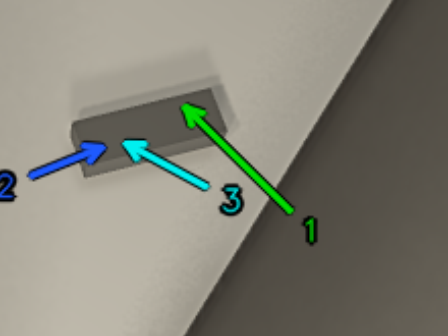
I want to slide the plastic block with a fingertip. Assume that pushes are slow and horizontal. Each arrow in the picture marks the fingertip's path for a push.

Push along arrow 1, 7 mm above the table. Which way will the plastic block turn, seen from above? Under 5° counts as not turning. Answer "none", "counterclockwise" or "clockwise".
counterclockwise
